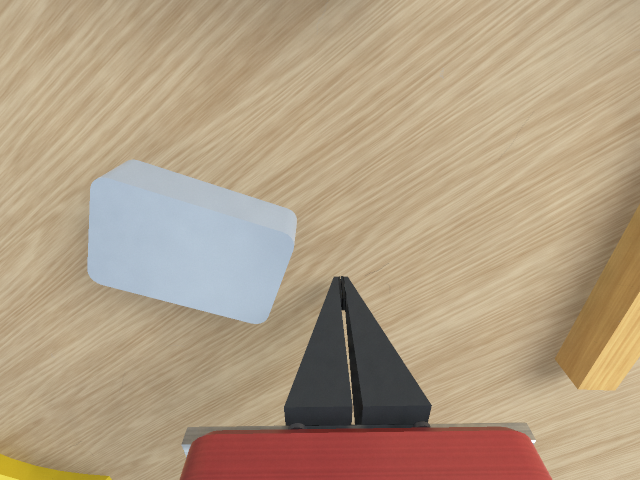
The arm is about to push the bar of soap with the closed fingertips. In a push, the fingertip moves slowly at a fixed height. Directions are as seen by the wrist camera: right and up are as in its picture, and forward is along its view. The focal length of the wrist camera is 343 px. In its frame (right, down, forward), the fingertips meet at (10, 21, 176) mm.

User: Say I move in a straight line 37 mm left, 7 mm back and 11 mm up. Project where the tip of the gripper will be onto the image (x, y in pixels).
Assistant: (265, 260)

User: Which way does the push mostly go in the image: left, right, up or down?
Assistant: left

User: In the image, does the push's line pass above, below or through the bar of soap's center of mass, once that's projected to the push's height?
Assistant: Through it

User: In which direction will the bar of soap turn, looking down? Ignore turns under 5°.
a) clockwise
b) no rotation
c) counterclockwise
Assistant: b
